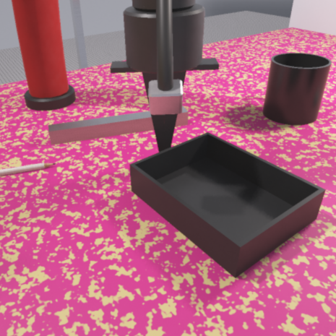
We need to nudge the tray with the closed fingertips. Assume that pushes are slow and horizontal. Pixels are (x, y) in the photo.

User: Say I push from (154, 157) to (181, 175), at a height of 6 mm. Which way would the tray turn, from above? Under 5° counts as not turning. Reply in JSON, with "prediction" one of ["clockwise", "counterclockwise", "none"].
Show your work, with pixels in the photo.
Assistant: In the photo, it goes mostly right.
The center of mass is at (218, 195). Projected to the push's height, it's at (217, 199).
The push's line passes through the center of mass.
Pushing right, through the center of mass, slides it with almost no turn.
Answer: {"prediction": "none"}
